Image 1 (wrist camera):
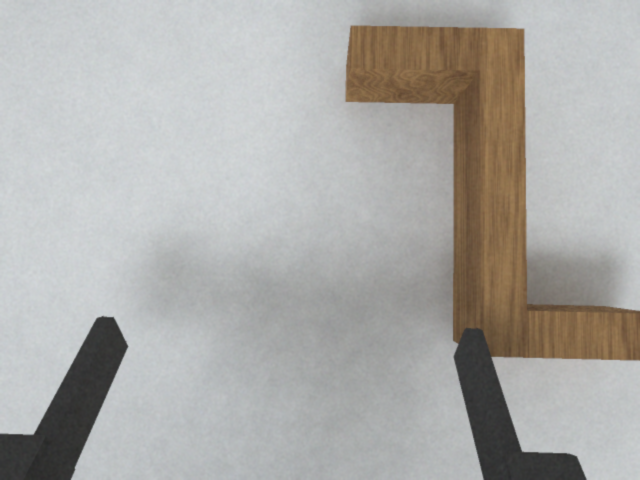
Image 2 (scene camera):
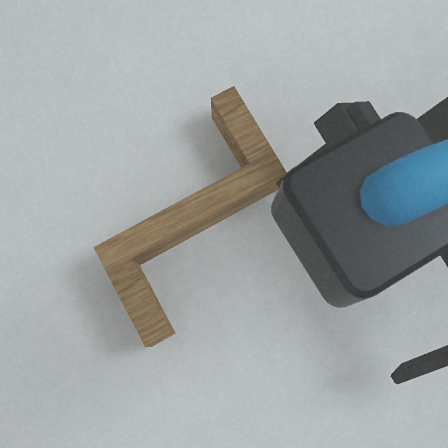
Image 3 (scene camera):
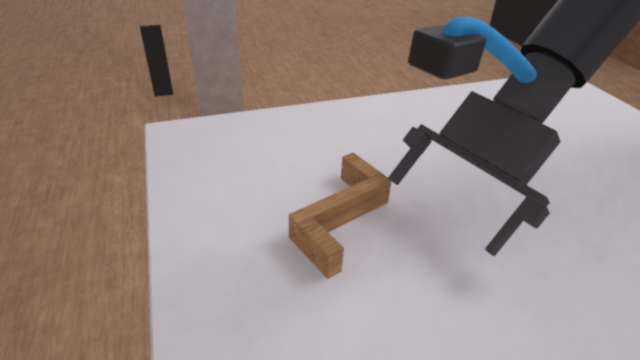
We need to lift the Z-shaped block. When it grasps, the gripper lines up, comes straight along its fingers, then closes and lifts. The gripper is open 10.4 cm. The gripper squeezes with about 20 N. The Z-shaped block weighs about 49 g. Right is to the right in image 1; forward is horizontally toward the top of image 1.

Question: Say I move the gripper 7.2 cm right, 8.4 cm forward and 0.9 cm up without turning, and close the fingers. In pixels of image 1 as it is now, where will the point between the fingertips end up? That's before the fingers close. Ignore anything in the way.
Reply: (527, 56)

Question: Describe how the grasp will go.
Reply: The fingers miss it, and close on air.
